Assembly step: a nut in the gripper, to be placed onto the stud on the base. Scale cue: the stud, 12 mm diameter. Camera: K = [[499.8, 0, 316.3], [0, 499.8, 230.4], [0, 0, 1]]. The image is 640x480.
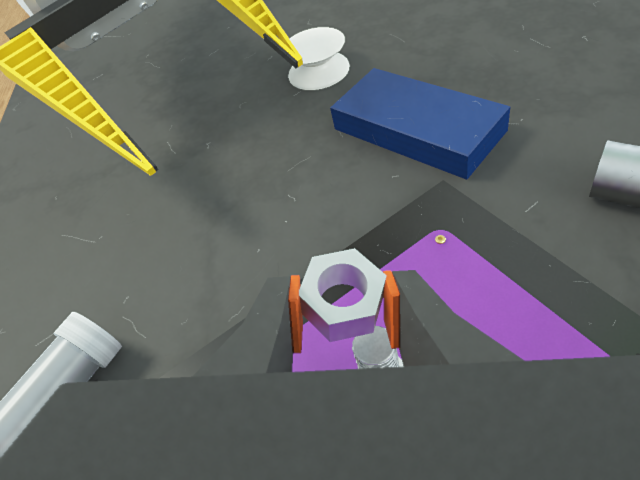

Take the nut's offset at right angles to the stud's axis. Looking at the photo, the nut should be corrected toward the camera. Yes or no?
Yes
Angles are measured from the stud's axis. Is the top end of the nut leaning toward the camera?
Yes
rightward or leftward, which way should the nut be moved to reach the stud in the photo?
rightward
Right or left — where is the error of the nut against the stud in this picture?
Left
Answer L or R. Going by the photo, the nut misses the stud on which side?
L
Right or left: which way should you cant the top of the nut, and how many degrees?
Left, 8 degrees
